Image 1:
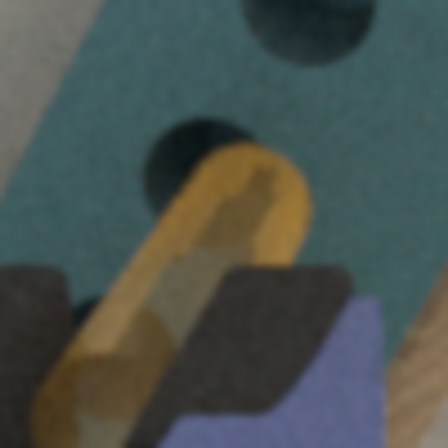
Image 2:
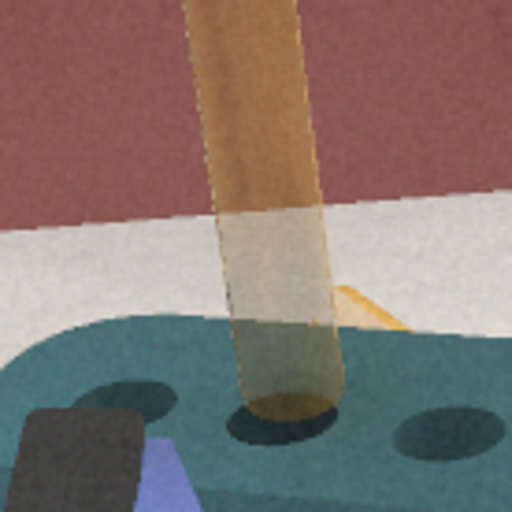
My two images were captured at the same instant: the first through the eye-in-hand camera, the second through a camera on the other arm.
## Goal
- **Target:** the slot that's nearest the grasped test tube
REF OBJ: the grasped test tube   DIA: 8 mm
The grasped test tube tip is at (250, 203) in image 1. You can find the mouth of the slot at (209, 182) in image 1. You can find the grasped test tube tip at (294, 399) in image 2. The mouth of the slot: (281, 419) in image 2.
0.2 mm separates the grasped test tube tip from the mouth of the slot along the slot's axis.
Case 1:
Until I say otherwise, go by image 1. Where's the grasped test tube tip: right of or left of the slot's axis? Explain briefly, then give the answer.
Tip at (250, 203), slot at (209, 182)
Gap along the axis ≈ 0.2 mm
Pushed straight in, it lands at (251, 203)
Its miss has a component of 41.0 px right
Scale that way ≈ 15.42 px/mm
Offset = 41.0 / 15.42 = 2.7 mm
Answer: Right
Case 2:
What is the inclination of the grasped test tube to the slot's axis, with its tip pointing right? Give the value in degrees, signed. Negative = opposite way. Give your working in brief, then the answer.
Tip at (250, 203)
50 mm back along its center line: (114, 426)
If it were straight, that would be at (114, 426)
The difference has a component of 0.0 px left
At about 19.9 px/mm, that's 0.0 / 19.9 = 0.0 mm
Its rear end leans asin(0.0 / 50) = 0° that way
Answer: 0
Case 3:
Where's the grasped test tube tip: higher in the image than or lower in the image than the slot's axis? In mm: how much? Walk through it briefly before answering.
Tip at (250, 203), slot at (209, 182)
Gap along the axis ≈ 0.2 mm
Pushed straight in, it lands at (251, 203)
Its miss has a component of 20.4 px down in the image
Scale that way ≈ 15.14 px/mm
Offset = 20.4 / 15.14 = 1.3 mm
Answer: Lower, 1.3 mm
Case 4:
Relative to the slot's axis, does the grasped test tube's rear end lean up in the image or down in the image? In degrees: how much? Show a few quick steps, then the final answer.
Tip at (250, 203)
50 mm back along its center line: (114, 426)
If it were straight, that would be at (114, 426)
The difference has a component of 0.0 px up in the image
At about 19.07 px/mm, that's 0.0 / 19.07 = 0.0 mm
Its rear end leans asin(0.0 / 50) = 0° that way
Answer: 0°
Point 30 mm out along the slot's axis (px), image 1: (128, 299)
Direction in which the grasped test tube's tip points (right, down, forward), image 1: [-0.01, -0.33, 0.94]
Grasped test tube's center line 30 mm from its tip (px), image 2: (243, 29)
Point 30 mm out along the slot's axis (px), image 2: (229, 47)
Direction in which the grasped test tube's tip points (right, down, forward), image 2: [0.13, 0.84, 0.53]
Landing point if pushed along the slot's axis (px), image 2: (294, 401)
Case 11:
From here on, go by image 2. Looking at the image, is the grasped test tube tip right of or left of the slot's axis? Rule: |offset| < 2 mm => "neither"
neither
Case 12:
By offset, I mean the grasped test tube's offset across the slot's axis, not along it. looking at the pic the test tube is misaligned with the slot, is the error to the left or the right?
to the right
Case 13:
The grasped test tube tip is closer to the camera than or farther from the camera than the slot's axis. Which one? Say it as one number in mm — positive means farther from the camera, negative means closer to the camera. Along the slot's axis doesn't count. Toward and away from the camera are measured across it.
+2.7
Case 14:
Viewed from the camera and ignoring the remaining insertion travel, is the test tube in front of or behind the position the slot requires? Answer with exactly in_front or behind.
behind
